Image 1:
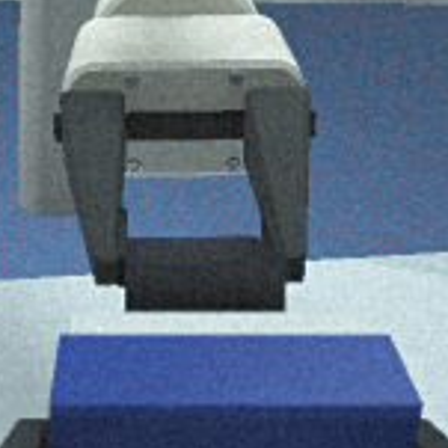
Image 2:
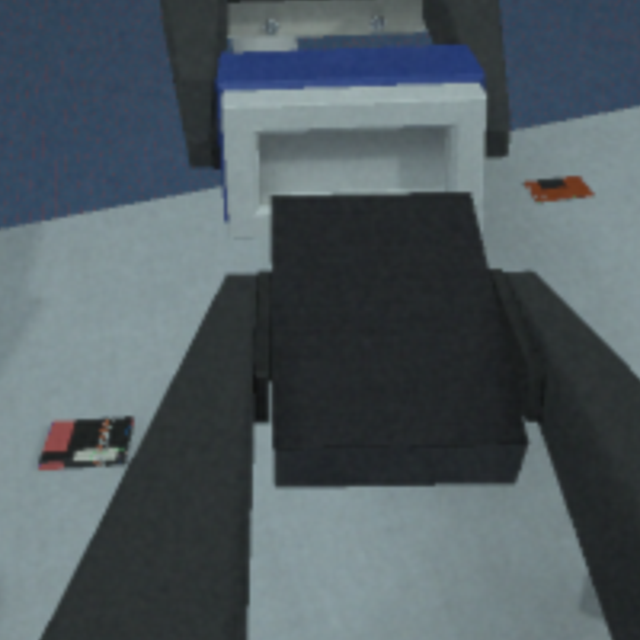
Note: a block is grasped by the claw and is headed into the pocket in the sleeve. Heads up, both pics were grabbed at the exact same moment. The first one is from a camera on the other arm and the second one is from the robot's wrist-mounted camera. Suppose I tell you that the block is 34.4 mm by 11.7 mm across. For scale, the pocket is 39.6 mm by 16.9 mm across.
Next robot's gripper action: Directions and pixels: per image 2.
Swing the block's tail end 3.8 degrees right and 20.2 degrees toward the camera, pivoting on its leading end. Shift the block 4.4 mm away from the camera. Then push it straight in.
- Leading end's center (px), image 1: [205, 288]
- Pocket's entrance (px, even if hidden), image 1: [215, 380]
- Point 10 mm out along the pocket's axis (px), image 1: [211, 349]
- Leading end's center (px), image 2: [369, 215]
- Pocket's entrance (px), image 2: [354, 170]
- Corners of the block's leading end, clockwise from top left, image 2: [270, 195], [471, 191], [463, 234], [272, 238]
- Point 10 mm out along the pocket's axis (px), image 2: [359, 193]
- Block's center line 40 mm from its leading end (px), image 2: [394, 435]
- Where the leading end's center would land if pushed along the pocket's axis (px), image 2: [355, 150]
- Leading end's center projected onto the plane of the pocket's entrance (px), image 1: [215, 360]
